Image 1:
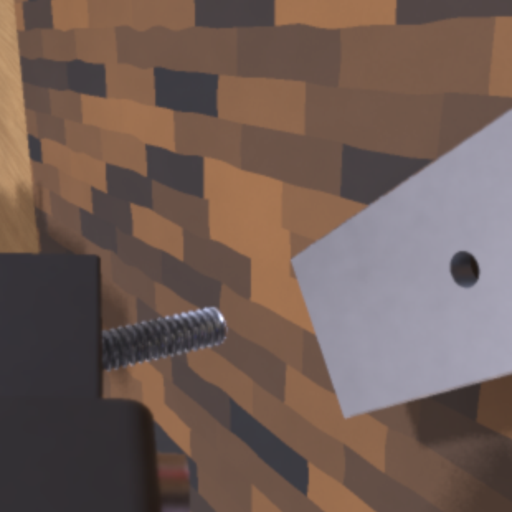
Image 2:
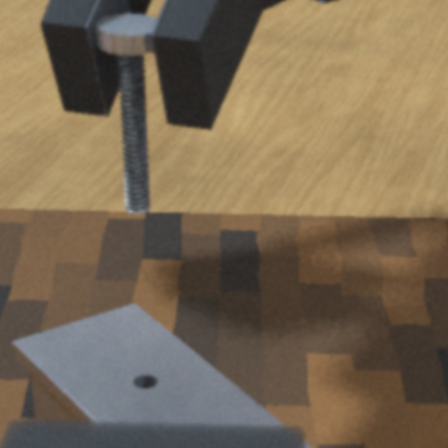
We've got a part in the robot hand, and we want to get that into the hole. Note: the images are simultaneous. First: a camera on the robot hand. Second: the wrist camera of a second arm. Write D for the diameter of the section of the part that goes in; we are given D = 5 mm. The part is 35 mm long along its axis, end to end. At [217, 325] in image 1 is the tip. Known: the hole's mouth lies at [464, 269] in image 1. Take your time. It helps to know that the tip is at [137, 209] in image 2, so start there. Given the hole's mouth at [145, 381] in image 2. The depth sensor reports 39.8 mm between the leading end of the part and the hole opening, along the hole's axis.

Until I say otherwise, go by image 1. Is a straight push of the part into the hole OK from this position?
Yes. It's lined up and straight, so guide it straight in.
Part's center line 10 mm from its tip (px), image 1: [144, 341]
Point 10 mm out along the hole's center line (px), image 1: [408, 282]
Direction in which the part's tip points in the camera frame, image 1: [0.92, -0.20, 0.33]
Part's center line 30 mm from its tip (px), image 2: [131, 53]
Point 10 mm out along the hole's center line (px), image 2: [143, 341]
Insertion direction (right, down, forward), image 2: [-0.04, 0.78, 0.62]
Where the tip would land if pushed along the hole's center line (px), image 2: [145, 381]
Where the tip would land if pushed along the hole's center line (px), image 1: [464, 269]
